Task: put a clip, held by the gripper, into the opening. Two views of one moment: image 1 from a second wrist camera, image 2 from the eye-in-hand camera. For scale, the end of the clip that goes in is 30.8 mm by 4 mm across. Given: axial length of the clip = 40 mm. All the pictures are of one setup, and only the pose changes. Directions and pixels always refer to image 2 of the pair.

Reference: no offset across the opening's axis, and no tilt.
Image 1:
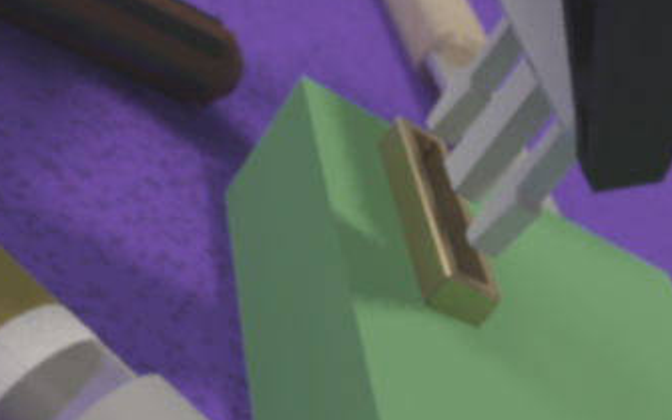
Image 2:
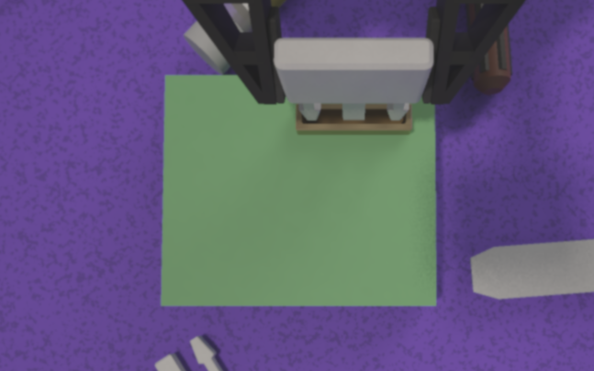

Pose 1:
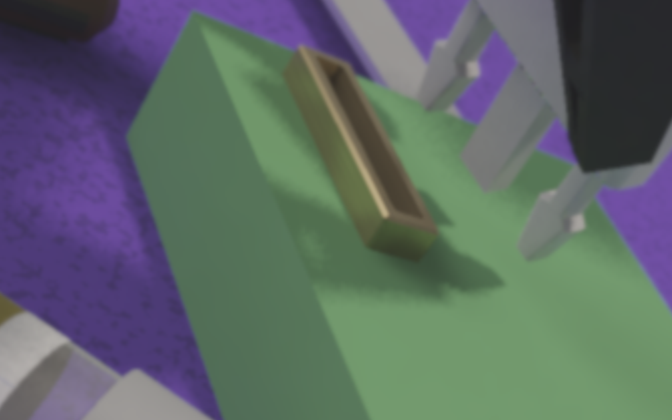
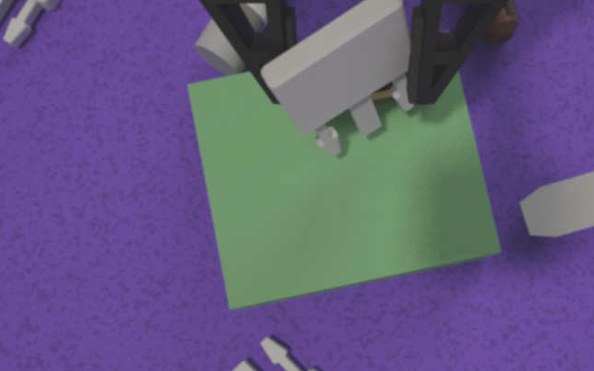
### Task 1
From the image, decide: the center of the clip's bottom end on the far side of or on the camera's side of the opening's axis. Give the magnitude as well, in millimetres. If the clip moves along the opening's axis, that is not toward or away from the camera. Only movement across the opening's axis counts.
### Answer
camera's side, 15 mm
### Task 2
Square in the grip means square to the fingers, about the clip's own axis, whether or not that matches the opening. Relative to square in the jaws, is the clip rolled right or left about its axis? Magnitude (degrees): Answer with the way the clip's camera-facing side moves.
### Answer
right, 28°
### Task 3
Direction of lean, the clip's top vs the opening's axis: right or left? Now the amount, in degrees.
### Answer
left, 15°
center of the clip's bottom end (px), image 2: (370, 127)
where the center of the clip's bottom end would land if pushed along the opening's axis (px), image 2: (369, 131)
